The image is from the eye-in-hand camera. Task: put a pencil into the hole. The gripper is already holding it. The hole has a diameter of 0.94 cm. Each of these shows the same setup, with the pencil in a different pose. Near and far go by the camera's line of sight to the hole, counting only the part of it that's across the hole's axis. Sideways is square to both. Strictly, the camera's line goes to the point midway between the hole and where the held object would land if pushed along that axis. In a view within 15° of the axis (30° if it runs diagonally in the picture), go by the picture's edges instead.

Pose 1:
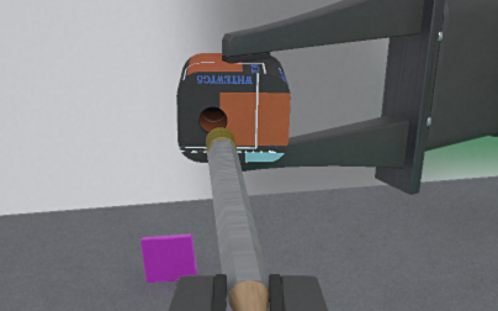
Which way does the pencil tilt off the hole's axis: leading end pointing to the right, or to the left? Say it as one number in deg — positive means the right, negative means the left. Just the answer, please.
-4
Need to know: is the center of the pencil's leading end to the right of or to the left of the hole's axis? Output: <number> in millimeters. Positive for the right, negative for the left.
2.5
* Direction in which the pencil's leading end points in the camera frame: [-0.08, -0.41, 0.91]
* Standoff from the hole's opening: 12.5 mm

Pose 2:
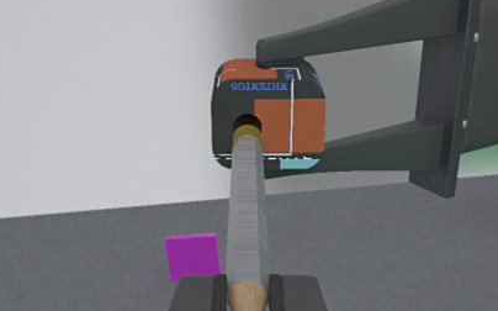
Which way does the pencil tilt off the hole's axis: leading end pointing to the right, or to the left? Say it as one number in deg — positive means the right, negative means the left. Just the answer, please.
0
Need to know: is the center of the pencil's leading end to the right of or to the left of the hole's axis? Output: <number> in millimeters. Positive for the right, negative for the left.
0.0
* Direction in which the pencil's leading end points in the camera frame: [0.01, -0.42, 0.91]
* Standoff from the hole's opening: 9.5 mm

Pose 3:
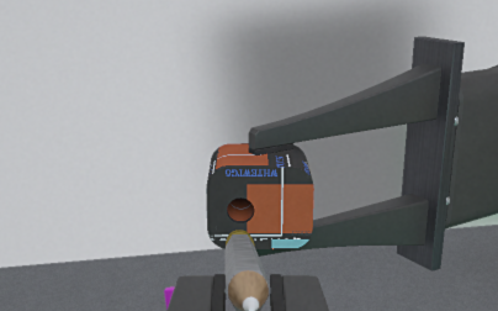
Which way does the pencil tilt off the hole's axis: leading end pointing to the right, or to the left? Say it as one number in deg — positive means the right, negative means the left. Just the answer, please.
-1
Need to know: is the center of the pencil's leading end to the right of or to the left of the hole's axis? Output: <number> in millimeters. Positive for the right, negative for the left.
-0.1
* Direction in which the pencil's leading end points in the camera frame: [-0.02, -0.04, 1.00]
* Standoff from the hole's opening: 17.9 mm

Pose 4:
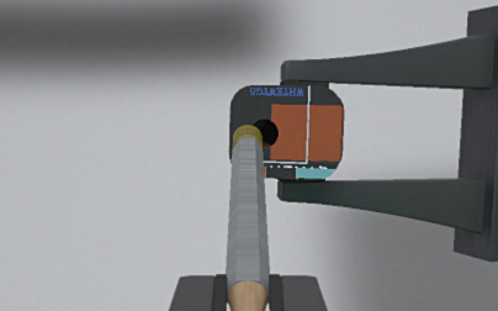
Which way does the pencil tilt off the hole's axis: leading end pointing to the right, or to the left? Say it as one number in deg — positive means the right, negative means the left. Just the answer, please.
-9
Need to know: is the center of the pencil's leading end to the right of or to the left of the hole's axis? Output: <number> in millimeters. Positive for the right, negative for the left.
-3.3
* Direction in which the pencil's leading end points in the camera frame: [0.01, -0.42, 0.91]
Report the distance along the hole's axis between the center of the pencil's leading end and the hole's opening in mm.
Unclear from nearly end-on: roughly 0 to 23 mm. A look from the side would help.

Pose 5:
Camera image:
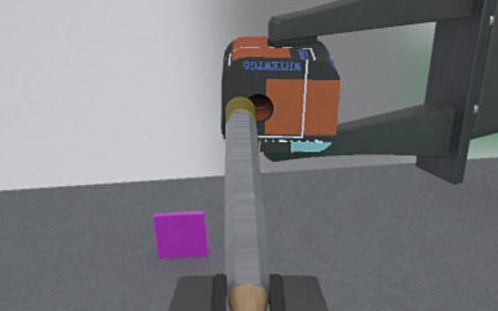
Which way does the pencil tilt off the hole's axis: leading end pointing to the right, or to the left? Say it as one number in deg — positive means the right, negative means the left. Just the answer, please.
-1
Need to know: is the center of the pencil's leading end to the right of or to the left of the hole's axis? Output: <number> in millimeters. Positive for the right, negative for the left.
-5.6
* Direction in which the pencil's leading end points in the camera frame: [-0.01, -0.51, 0.86]
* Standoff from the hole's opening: 5.5 mm

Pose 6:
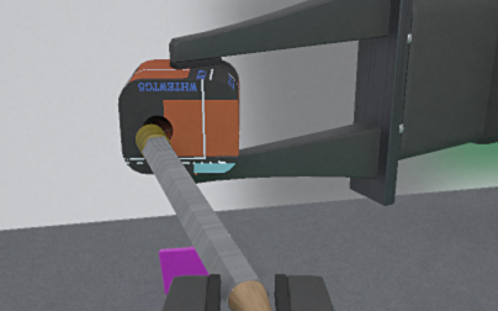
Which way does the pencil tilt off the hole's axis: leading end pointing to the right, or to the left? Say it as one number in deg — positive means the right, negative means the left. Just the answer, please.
-18
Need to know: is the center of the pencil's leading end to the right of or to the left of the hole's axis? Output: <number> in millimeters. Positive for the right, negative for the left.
-1.5
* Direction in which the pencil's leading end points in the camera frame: [-0.31, -0.41, 0.86]
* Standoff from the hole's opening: 4.0 mm

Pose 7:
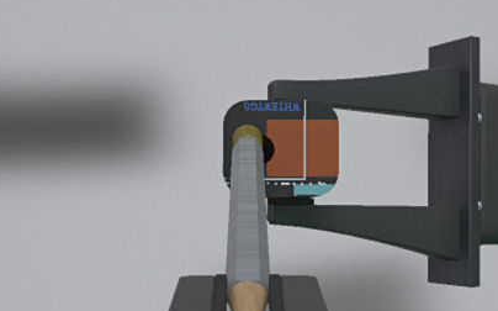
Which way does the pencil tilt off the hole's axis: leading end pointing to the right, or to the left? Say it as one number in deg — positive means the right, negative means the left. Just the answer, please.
0
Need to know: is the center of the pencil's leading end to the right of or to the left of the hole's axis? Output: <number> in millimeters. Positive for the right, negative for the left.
-3.8
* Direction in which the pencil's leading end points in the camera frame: [0.01, -0.42, 0.91]
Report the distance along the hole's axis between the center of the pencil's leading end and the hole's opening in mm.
Unclear from nearly end-on: roughly 0 to 13 mm. A look from the side would help.

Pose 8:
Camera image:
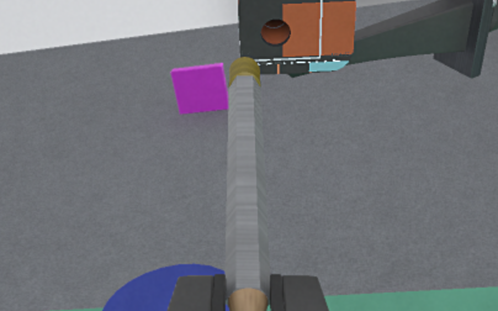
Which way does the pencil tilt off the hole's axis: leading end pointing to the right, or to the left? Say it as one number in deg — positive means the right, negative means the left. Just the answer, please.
0
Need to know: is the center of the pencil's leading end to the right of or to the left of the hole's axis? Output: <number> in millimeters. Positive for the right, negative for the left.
-10.0
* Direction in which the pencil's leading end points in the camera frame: [0.00, -0.63, 0.77]
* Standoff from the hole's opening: 22.0 mm
